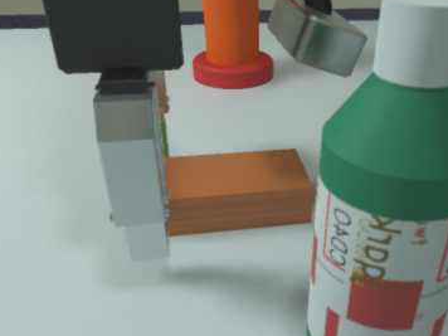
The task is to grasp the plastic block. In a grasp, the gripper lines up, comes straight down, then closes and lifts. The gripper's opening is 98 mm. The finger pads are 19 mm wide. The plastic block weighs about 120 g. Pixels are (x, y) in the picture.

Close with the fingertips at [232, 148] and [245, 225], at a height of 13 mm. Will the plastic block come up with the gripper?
Yes.
